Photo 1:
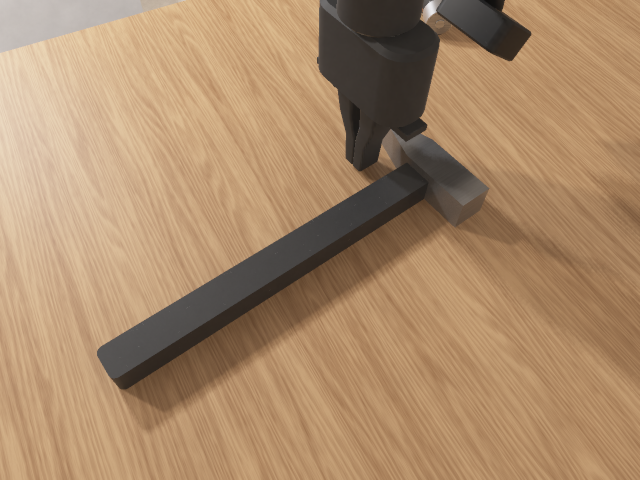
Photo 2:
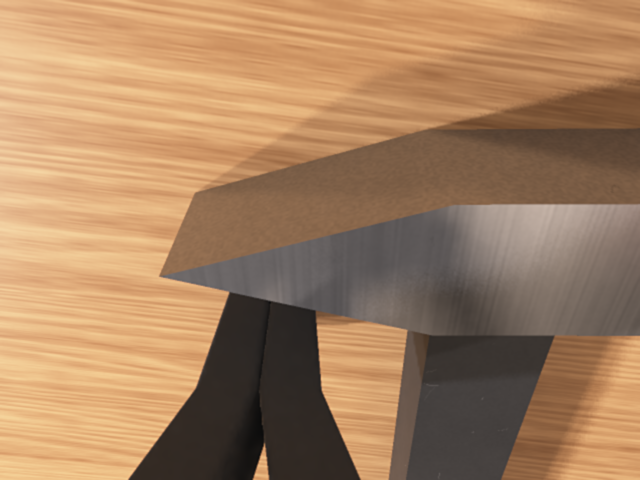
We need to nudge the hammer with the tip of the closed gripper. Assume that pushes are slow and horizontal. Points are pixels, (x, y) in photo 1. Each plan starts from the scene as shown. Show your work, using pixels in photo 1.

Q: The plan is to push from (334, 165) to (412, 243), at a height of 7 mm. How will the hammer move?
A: Center of mass: (413, 184)
Looking along the push, its line passes 32 mm right of the center of mass.
Pushing on the right turns it counterclockwise.
Answer: It slides, and turns counterclockwise by about 55° (seen from above).

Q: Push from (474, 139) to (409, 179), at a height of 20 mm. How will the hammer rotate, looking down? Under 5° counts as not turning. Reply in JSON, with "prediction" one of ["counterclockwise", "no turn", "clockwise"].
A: Center of mass: (413, 184)
Looking along the push, its line passes 1 mm right of the center of mass.
That leaves almost no lever to turn it.
Answer: {"prediction": "no turn"}

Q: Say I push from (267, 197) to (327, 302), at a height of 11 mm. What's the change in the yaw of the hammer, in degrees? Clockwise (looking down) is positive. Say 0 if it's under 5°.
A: Center of mass: (413, 184)
Looking along the push, its line passes 101 mm right of the center of mass.
Pushing on the right turns it counterclockwise.
Answer: -29

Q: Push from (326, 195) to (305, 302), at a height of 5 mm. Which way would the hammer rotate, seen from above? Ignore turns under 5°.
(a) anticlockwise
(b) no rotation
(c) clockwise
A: Center of mass: (413, 184)
Looking along the push, its line passes 63 mm right of the center of mass.
Pushing on the right turns it counterclockwise.
Answer: a

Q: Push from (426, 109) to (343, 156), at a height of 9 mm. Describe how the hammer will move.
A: Center of mass: (413, 184)
Looking along the push, its line passes 55 mm right of the center of mass.
Pushing on the right turns it counterclockwise.
Answer: It slides, and turns counterclockwise by about 40° (seen from above).

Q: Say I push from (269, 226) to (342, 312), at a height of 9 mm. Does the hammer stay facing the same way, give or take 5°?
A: Center of mass: (413, 184)
Looking along the push, its line passes 106 mm right of the center of mass.
Pushing on the right turns it counterclockwise.
Answer: No
